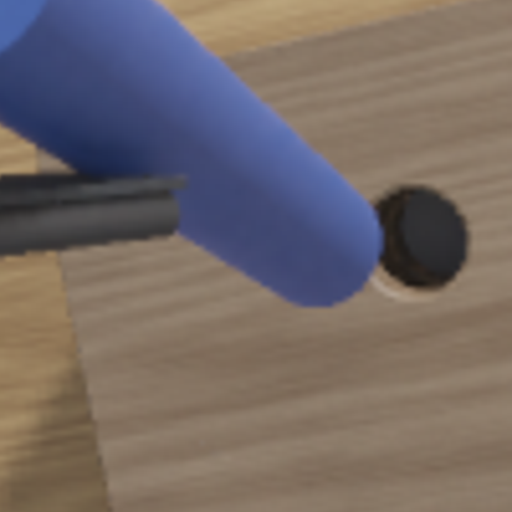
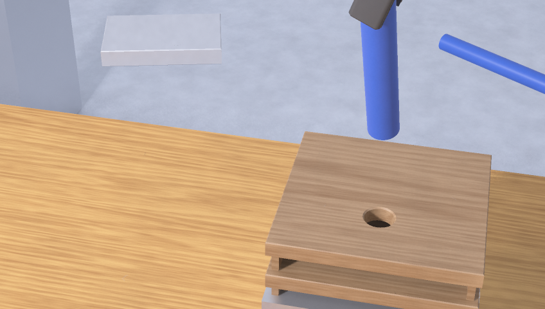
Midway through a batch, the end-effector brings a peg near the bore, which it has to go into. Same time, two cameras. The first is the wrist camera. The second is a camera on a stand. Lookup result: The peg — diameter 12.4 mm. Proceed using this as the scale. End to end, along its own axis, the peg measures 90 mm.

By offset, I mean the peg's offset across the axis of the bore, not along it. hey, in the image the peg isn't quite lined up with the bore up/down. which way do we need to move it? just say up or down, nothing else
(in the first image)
down
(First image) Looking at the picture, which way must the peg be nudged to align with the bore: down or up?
Down
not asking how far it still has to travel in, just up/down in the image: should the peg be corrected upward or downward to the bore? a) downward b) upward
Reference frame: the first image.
a
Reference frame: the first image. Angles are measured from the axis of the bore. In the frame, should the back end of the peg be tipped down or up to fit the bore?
down
